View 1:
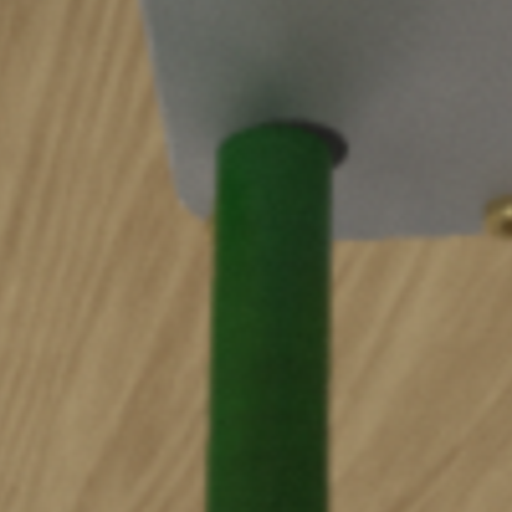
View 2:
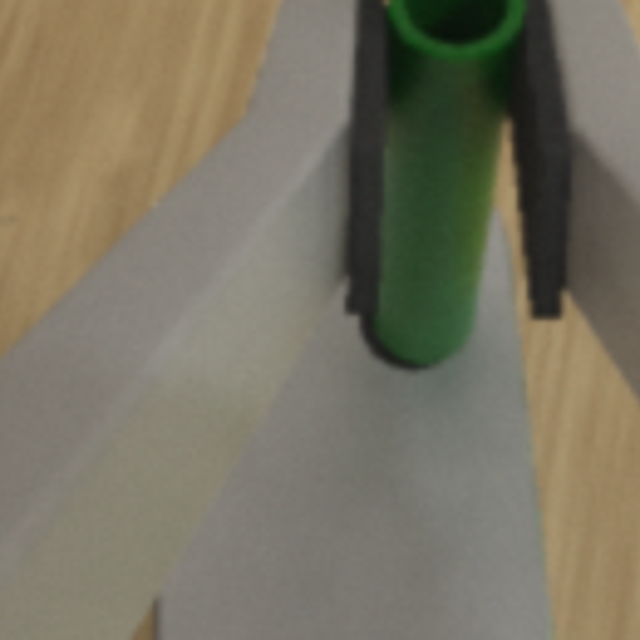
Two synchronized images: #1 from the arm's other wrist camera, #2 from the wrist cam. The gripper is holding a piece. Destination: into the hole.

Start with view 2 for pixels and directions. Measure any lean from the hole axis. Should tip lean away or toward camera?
toward
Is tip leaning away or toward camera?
away
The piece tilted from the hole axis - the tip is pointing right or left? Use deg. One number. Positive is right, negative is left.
-1.8
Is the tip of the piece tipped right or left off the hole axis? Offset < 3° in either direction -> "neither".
neither
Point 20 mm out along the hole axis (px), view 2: [412, 232]
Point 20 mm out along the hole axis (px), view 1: [291, 360]
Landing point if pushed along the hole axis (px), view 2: [424, 314]
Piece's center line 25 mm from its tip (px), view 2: [434, 214]
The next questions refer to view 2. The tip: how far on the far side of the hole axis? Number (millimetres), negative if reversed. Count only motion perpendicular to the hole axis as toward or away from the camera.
+0.4
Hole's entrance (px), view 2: [412, 318]
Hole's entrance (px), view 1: [287, 151]
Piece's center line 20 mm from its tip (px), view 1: [269, 362]
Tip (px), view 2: [424, 312]
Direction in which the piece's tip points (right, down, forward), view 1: [0.02, -0.89, 0.46]
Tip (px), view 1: [273, 157]
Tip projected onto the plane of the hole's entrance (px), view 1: [273, 153]
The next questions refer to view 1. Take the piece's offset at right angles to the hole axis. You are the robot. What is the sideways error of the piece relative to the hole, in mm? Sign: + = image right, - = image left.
-1.2 mm
